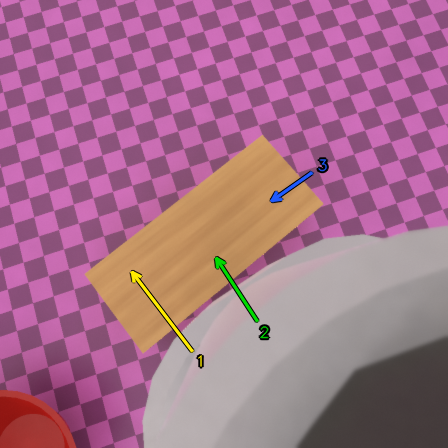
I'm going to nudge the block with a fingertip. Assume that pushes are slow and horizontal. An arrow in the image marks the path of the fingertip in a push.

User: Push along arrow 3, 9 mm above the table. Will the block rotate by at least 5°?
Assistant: No

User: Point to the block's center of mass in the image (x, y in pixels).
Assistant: (207, 242)
